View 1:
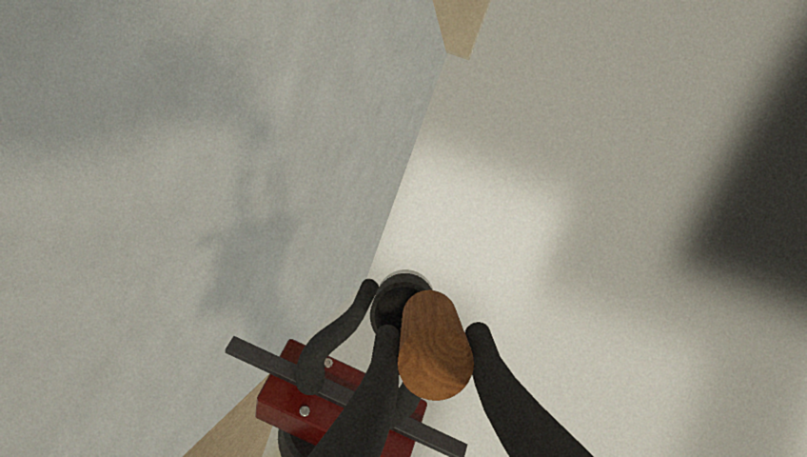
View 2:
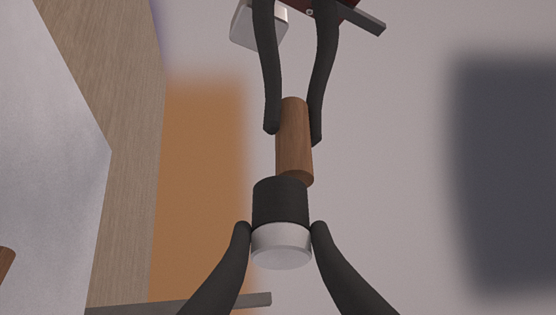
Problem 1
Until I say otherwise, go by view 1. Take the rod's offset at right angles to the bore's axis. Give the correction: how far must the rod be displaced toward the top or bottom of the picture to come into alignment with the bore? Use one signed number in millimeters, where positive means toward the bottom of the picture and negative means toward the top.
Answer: +2 mm
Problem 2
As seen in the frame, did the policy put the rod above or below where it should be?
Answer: Above
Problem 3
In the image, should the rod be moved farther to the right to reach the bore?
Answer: No
